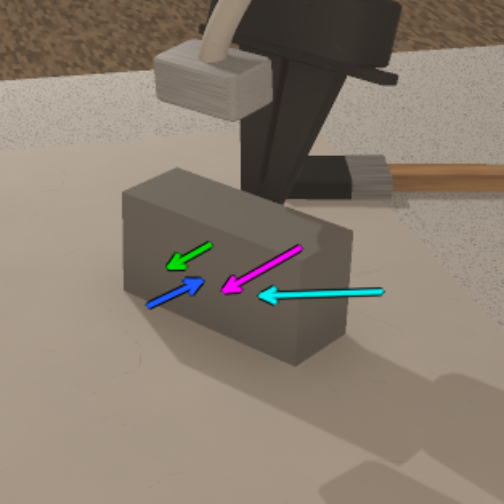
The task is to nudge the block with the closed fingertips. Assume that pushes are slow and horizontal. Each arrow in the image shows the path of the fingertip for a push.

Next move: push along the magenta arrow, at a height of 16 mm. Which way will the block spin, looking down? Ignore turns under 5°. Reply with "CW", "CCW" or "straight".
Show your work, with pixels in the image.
The push goes from (299, 248) to (225, 290).
In the image, it goes mostly left.
The center of mass is at (233, 262). Projected to the push's height, it's at (232, 286).
The push's line passes through the center of mass.
Pushing left, through the center of mass, slides it with almost no turn.
Answer: straight
